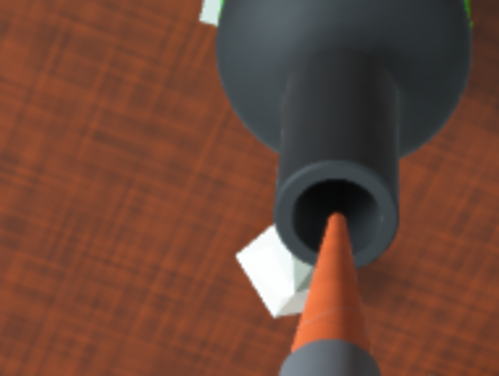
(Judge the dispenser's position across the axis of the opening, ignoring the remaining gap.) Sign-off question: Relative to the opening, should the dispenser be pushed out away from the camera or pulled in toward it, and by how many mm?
Out away from the camera, 4 mm
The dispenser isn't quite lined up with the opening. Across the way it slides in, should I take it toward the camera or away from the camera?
away
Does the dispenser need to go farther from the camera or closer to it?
Farther from the camera, by 4 mm.
